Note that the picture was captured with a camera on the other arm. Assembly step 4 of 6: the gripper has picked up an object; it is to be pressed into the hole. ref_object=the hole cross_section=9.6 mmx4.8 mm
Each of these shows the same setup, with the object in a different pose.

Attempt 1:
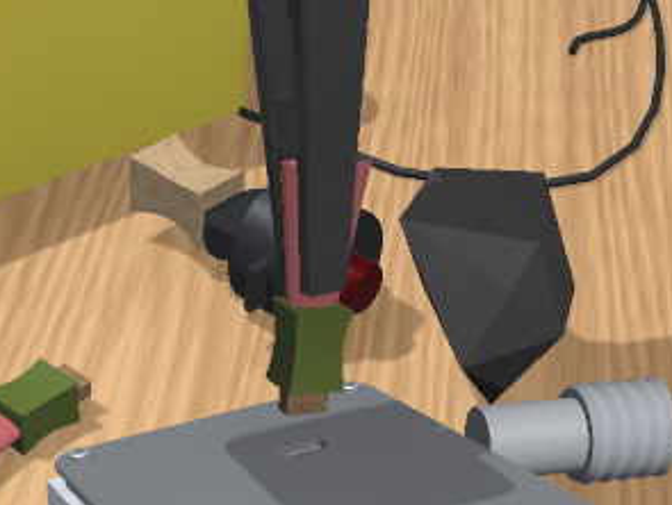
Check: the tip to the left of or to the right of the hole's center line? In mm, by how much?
Right, 0.4 mm
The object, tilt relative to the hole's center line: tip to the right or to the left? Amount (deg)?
Left, 10°
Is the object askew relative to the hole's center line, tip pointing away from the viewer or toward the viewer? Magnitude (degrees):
Away, 1°
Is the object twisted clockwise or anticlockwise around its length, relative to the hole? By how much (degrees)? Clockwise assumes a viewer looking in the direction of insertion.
0°
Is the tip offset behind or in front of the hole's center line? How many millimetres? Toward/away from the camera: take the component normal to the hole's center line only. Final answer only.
Behind, 4.1 mm
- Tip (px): x=302, y=410
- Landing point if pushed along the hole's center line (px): x=304, y=439
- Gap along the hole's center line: 6.1 mm

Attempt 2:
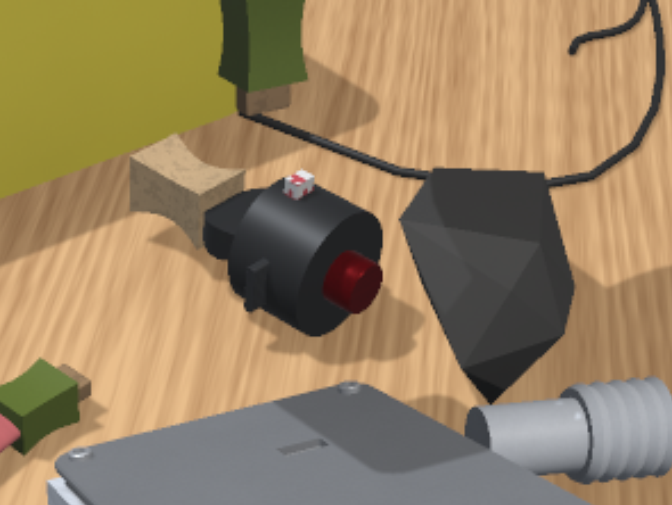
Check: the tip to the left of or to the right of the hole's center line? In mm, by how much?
Left, 1.7 mm
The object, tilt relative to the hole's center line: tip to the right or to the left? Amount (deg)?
Left, 4°
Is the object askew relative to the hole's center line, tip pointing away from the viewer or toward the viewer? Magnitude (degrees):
Away, 11°
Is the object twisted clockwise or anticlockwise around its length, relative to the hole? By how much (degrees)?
Anticlockwise, 4°
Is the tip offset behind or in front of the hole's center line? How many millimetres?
In front, 1.7 mm
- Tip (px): x=263, y=108
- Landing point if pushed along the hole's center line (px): x=294, y=450
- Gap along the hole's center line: 65.6 mm

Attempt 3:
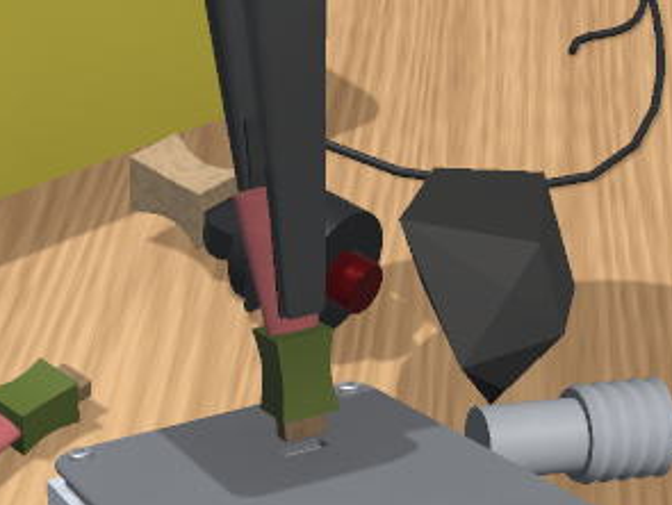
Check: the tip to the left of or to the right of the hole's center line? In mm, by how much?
0.0 mm
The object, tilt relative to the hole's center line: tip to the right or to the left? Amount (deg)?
0°
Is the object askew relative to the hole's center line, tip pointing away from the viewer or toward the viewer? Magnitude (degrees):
0°
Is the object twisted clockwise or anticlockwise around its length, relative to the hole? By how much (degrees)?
0°
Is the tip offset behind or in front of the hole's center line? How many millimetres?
0.0 mm
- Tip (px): x=302, y=435
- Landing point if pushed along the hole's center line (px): x=303, y=446
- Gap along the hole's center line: 2.5 mm

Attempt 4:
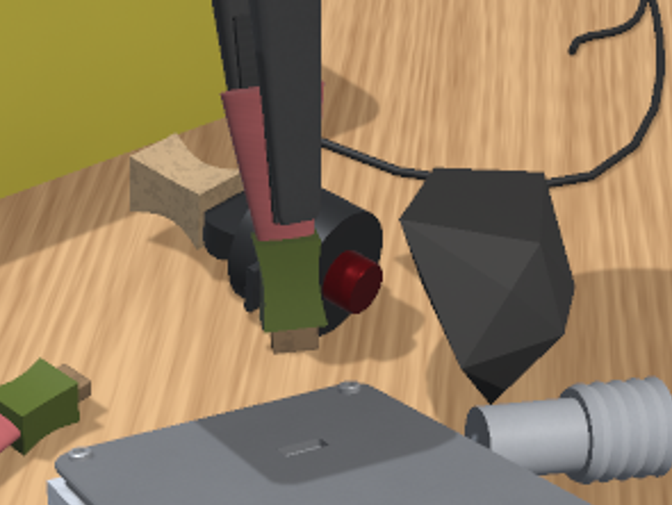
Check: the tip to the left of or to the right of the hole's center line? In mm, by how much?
Right, 0.2 mm
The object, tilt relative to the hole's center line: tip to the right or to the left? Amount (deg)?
0°
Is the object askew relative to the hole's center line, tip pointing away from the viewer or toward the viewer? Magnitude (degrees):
0°
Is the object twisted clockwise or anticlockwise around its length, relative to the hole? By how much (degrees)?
Clockwise, 20°
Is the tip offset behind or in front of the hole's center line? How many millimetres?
Behind, 0.1 mm
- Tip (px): x=295, y=348
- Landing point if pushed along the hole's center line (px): x=304, y=446
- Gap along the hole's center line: 20.2 mm
